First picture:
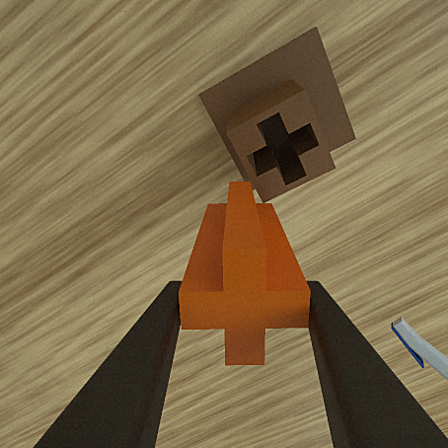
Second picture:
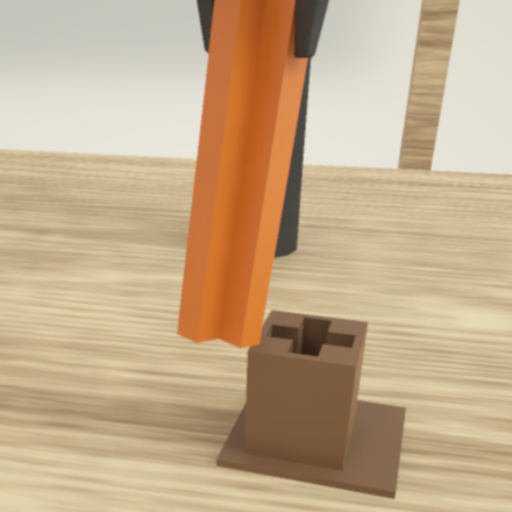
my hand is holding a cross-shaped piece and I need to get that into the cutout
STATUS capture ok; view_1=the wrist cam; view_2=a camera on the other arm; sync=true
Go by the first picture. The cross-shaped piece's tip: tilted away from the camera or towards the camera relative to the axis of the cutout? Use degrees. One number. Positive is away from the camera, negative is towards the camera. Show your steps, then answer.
Tip at (239, 213)
50 mm back along its center line: (241, 236)
If it were straight, that would be at (240, 252)
The difference has a component of 15.7 px towards the camera
At about 1.76 px/mm, that's 15.7 / 1.76 = 8.9 mm
Its tail end leans asin(8.9 / 50) = 10° that way, so its tip points away from the camera
Answer: 10
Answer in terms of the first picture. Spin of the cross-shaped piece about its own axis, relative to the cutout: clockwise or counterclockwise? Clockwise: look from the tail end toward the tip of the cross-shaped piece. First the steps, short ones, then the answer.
Across its tip, its midline runs from (208, 213) to (271, 213)
Matched to the cutout, that would run from (212, 227) to (268, 198)
So it's rolled about 27° clockwise
Answer: Clockwise
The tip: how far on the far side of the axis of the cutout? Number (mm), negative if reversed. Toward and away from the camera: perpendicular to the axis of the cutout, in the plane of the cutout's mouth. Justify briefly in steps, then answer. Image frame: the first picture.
The first picture: tip at (239, 213), cutout at (282, 150)
The second picture: tip at (217, 332), cutout at (310, 335)
Let g be the gap along the axis, d the offset away from the first picture's camera, and s the offset to the right in the first picture
s ≈ -31.5 mm
In the first picture it looks 23.7 mm out along the axis: 0.27 g + 0.93 d + 0.24 s = 23.7
In the second picture it looks -1.6 mm out along the axis: 0.9 g - 0.39 d - 0.18 s = -1.6
Solving: g = 5.8 mm, d = 31.9 mm
Answer: 31.9
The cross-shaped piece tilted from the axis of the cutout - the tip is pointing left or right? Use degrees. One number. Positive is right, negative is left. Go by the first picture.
-2
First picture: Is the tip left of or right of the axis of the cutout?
Left
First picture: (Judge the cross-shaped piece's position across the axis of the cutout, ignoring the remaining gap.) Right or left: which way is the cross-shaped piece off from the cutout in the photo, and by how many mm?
Left, 31.5 mm
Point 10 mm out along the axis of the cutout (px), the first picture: (284, 155)
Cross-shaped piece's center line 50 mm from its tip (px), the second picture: (233, 219)
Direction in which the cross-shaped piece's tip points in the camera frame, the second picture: [-0.14, 0.90, 0.42]
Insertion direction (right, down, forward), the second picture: [-0.01, 0.84, 0.54]
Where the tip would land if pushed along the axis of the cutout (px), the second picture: (217, 343)
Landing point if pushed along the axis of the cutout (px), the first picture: (239, 209)
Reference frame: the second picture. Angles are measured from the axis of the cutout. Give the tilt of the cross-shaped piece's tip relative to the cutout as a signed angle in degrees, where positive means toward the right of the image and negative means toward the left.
-7°
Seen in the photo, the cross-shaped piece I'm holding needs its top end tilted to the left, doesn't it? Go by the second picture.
Yes
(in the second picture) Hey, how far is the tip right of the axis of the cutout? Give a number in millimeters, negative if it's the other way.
-42.9
